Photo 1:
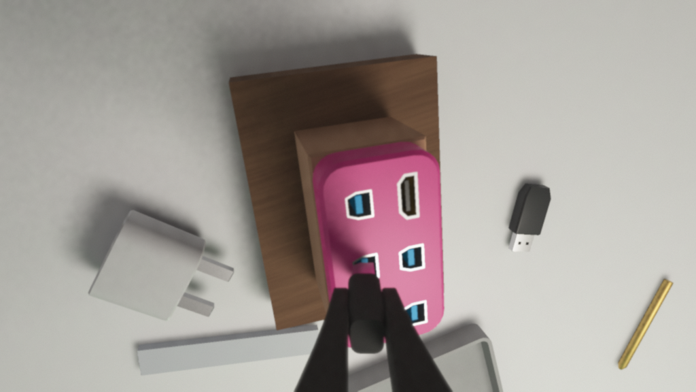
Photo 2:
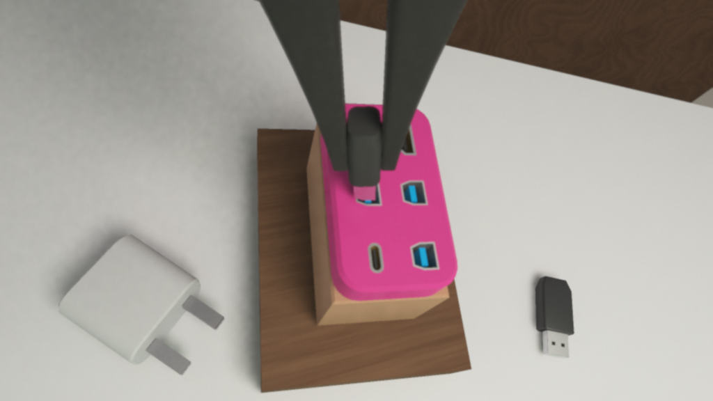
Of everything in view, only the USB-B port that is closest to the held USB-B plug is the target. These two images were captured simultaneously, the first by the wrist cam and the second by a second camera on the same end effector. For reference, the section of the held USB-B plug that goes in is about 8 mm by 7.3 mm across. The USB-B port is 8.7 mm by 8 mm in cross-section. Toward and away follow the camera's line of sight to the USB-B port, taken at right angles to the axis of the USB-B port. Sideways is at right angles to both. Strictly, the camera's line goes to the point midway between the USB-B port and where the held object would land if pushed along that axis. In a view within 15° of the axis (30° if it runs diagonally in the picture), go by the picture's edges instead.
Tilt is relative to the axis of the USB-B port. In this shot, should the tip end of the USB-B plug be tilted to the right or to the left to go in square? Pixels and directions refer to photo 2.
It should be tilted to the left.
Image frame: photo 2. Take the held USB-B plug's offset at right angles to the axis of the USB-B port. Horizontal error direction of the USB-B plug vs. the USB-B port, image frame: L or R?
L
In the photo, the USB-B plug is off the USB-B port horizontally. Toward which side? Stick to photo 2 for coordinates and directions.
The left side
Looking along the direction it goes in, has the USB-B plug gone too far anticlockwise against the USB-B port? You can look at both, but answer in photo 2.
No
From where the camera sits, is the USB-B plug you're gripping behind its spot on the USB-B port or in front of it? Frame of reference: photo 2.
In front
